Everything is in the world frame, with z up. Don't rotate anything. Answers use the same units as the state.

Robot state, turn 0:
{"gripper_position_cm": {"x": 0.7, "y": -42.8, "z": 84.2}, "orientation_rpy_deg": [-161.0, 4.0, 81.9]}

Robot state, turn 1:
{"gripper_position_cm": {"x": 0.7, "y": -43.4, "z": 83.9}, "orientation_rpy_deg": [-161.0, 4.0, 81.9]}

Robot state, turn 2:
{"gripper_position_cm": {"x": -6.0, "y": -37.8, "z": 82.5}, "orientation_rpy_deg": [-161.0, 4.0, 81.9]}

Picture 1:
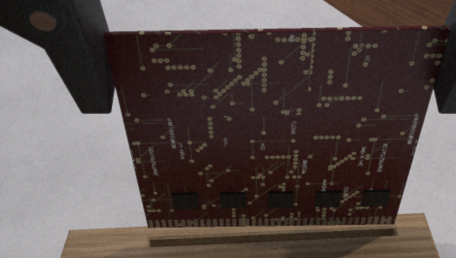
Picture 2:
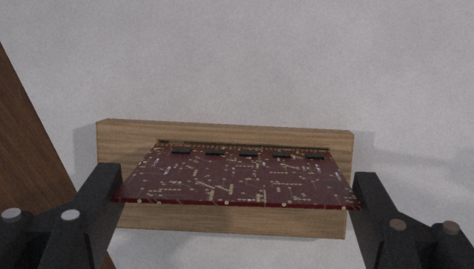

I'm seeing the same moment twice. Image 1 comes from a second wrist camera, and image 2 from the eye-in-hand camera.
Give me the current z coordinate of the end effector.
82.5

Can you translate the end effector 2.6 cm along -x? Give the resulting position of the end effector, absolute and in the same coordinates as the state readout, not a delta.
{"x": -8.6, "y": -37.8, "z": 82.5}
